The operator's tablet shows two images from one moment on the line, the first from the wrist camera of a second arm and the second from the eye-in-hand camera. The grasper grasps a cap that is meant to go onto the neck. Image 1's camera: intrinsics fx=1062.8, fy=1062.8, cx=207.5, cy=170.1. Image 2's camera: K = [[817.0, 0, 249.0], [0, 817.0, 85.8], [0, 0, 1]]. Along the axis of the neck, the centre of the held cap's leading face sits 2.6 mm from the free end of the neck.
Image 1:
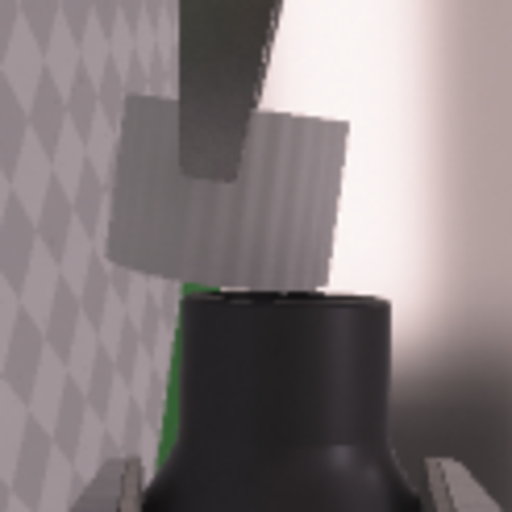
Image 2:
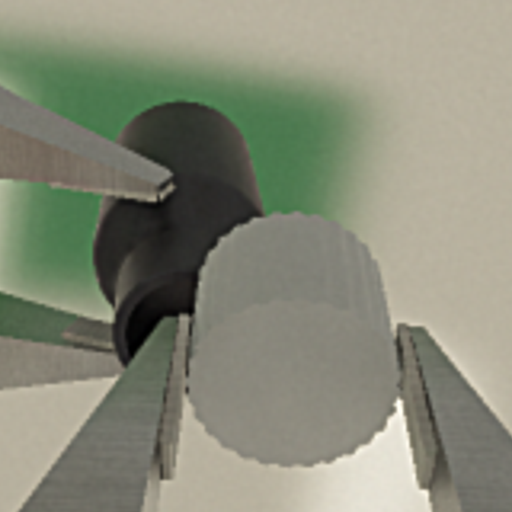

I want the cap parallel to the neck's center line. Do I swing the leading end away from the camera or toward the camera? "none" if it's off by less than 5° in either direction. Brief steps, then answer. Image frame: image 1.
If it were straight, the cap would be seen about 88° from end-on
It's seen about 81° from end-on
Its back end leans 88 - 81 = 7° toward the camera, so its leading end points away from the camera
=> toward
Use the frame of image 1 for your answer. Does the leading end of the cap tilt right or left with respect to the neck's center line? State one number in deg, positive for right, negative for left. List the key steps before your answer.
Leading end at (216, 267)
10 mm back along its center line: (225, 195)
If it were straight, that would be at (218, 195)
The difference has a component of 8.0 px right
At about 7.27 px/mm, that's 8.0 / 7.27 = 1.1 mm
Its back end leans asin(1.1 / 10) = 6° that way, so its leading end points left
=> -6
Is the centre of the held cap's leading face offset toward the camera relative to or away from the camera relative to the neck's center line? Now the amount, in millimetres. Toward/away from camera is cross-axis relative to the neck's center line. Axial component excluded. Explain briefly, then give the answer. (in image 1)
Image 1: leading end at (216, 267), neck at (285, 296)
Image 2: leading end at (290, 291), neck at (185, 334)
Let g be the gap along the axis, d the offset away from image 1's camera, and s the offset to the right in image 1
s ≈ -8.9 mm
In image 1 it looks 3.7 mm out along the axis: 1.0 g + 0.06 d = 3.7
In image 2 it looks 17.6 mm across the axis (right is positive): 1.0 d = 17.6
Solving: g = 2.6 mm, d = 17.6 mm
=> away, 17.6 mm
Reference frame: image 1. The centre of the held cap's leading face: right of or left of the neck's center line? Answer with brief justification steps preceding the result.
Leading end at (216, 267), neck at (285, 296)
Gap along the axis ≈ 2.6 mm
Pushed straight on, it lands at (216, 286)
Its miss has a component of 69.3 px left
Scale that way ≈ 7.76 px/mm
Offset = 69.3 / 7.76 = 8.9 mm
=> left
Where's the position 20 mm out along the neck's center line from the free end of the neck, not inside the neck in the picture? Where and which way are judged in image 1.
(288, 131)
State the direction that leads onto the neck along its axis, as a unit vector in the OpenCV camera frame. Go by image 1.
[-0.02, 1.00, -0.06]
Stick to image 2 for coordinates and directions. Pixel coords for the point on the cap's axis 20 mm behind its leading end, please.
(292, 376)
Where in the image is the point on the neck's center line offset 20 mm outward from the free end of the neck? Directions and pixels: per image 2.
(187, 411)
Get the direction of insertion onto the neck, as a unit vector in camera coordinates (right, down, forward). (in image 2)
[-0.09, -0.28, 0.96]
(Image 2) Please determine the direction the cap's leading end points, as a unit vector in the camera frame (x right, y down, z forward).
[0.03, -0.39, 0.92]
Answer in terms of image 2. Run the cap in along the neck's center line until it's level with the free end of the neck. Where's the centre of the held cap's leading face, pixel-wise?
(288, 283)
